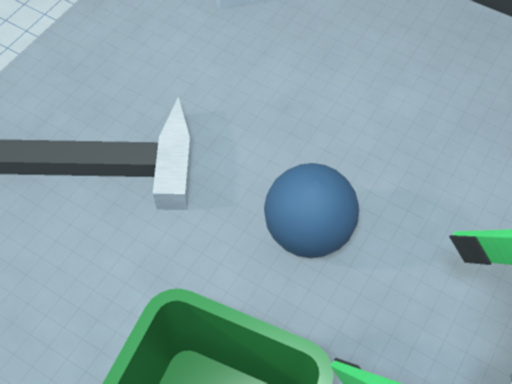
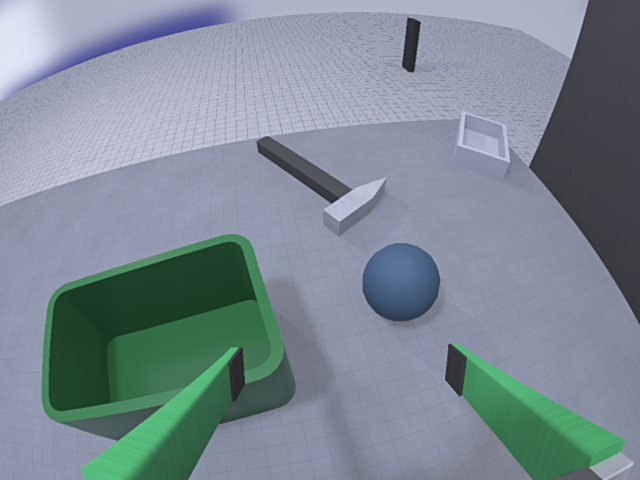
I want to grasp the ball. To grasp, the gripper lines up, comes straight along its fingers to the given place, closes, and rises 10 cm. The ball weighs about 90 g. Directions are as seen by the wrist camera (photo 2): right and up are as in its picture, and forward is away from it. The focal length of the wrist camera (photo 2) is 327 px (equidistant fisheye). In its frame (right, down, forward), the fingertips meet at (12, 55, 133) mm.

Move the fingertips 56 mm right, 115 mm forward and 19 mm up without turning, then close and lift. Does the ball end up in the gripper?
No

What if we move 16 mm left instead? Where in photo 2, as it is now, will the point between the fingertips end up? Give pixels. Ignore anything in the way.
(311, 368)

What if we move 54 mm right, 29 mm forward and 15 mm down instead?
(439, 367)

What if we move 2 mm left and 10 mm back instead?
(344, 377)
